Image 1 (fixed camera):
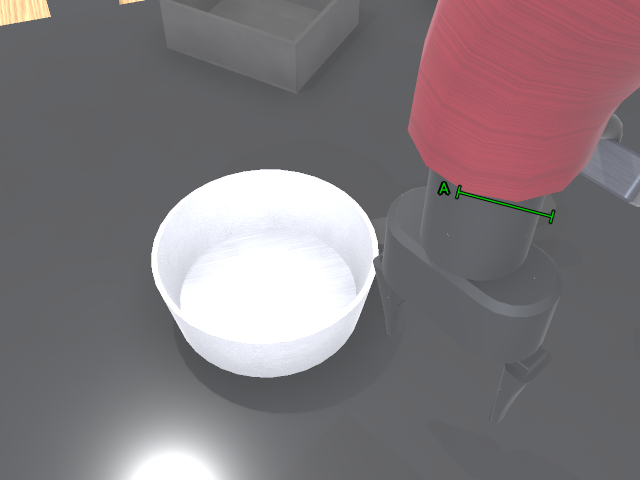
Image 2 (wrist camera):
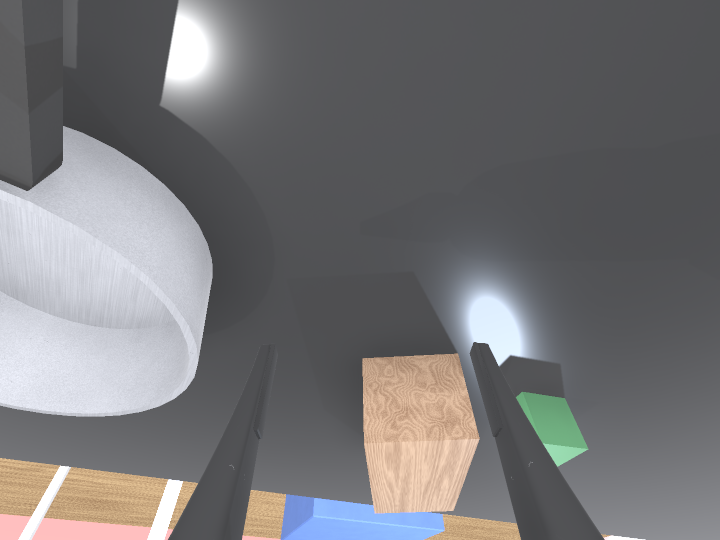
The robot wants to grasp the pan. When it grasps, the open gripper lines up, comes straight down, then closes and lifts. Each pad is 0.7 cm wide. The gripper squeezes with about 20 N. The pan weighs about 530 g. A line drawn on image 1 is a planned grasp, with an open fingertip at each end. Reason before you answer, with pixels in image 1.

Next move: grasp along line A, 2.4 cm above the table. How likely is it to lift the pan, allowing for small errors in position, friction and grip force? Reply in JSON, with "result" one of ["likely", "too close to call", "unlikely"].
Open fingertips: [458, 192] and [552, 216]
Way in: clear.
The fingers overlap it by 2.3 cm from their tips.
They meet a corner or a slope.
That's too steep for friction to hold.
Answer: {"result": "unlikely"}
